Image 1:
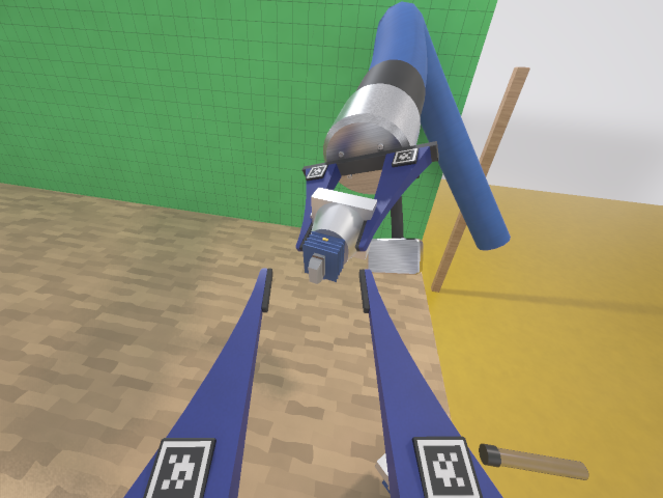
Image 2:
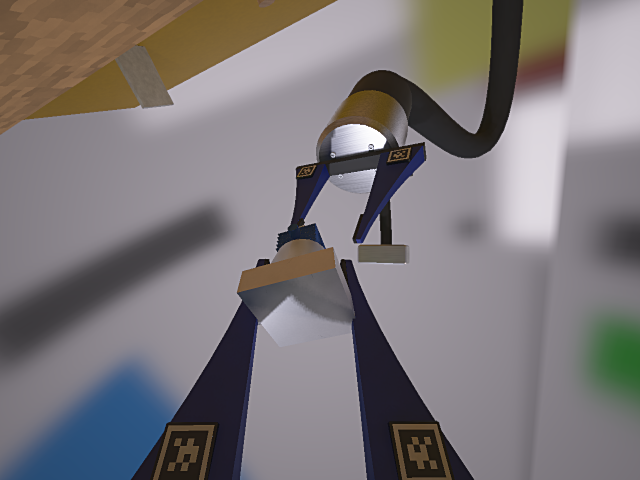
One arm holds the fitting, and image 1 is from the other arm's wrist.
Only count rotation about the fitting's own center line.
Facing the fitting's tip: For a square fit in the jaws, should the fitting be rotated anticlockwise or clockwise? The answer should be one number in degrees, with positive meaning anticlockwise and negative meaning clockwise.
20

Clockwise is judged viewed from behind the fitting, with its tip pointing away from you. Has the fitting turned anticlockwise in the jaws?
Yes

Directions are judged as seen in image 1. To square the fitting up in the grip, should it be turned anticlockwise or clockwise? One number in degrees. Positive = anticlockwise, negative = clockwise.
20
